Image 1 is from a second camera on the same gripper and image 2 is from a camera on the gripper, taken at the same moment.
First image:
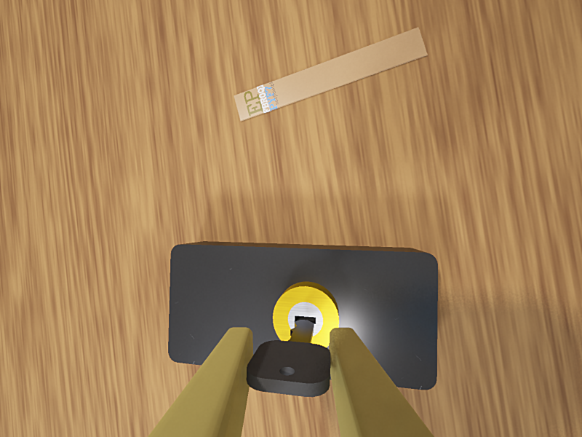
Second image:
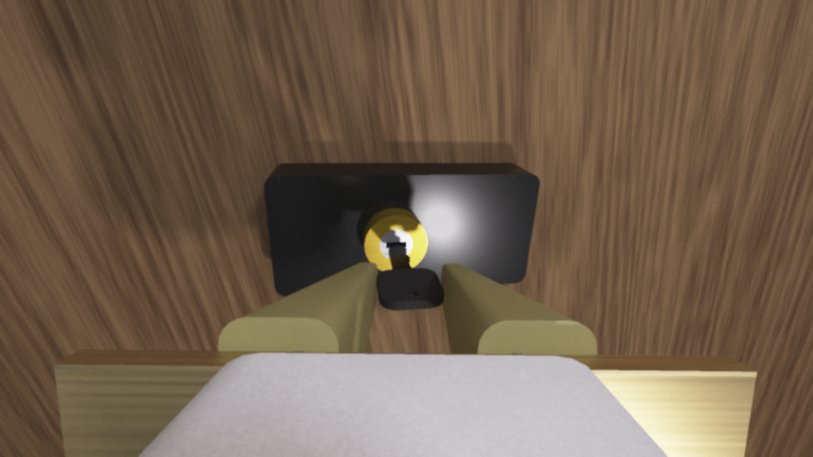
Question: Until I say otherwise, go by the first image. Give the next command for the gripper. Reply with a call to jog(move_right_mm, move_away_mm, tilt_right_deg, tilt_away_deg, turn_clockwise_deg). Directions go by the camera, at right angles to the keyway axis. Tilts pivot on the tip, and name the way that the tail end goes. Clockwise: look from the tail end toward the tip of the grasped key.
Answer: jog(0.1, 0.0, 0, 0, 0)

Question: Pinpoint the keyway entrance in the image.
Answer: x=305, y=319

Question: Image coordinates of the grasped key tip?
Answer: x=304, y=322

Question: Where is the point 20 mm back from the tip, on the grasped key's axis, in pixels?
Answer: x=297, y=344

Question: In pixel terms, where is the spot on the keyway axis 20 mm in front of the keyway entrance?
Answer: x=298, y=340

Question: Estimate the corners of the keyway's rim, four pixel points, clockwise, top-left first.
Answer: x=294, y=315, x=316, y=317, x=316, y=324, x=294, y=322

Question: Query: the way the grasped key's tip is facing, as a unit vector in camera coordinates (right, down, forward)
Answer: [0.16, 0.02, 0.99]

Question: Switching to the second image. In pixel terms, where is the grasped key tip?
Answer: x=397, y=248

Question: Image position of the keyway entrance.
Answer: x=396, y=245

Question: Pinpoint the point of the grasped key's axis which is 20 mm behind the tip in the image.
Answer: x=404, y=270

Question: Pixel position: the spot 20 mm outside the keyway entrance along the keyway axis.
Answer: x=402, y=266

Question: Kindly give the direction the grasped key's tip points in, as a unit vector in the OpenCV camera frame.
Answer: [-0.17, -0.36, 0.92]

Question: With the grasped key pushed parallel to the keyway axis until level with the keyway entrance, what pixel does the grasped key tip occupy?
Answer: x=396, y=244

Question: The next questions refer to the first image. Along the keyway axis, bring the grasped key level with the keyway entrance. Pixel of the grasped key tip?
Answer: x=305, y=319
